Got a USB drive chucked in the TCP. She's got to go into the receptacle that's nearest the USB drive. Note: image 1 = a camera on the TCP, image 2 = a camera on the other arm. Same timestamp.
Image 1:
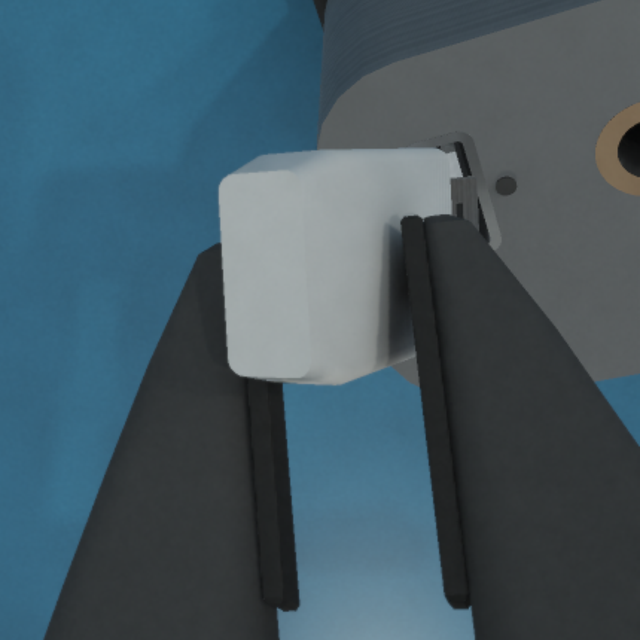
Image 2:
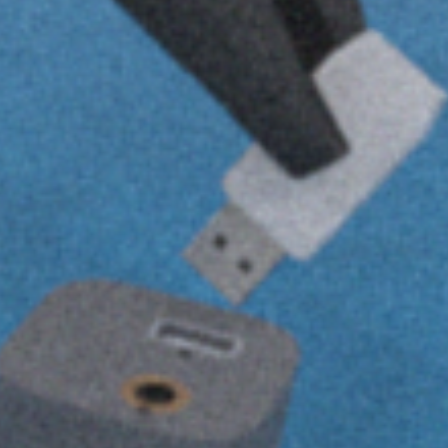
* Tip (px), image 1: x=456, y=239
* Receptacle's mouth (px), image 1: x=451, y=198
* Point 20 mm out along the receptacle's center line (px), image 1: x=465, y=296
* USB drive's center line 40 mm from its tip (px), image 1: x=276, y=272
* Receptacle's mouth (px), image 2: x=195, y=338
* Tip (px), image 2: x=212, y=280
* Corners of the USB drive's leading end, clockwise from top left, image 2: x=180, y=254, x=189, y=252, x=243, y=305, x=235, y=308
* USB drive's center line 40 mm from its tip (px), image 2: x=397, y=75
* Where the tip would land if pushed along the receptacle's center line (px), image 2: x=201, y=340
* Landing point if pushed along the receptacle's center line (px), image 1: x=449, y=190
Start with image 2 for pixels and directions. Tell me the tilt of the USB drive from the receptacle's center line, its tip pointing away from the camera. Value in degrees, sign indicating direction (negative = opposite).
-8.9
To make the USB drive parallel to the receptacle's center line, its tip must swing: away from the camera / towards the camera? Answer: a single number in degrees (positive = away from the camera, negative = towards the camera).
8.9
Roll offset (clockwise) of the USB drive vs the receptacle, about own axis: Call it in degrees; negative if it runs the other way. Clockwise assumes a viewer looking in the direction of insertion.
7.9
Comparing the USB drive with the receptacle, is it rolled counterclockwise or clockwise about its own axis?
Clockwise
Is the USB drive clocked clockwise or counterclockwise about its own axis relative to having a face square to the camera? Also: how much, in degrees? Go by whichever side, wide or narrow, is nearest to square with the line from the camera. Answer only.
Clockwise, 8.7°
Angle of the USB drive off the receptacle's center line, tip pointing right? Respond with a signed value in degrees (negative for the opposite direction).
-31.4
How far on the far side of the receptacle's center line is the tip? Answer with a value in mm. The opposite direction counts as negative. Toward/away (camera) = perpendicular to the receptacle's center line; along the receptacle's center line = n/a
0
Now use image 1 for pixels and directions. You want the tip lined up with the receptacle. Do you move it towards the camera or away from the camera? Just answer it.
Away
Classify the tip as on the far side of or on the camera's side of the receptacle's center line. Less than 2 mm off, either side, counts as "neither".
neither
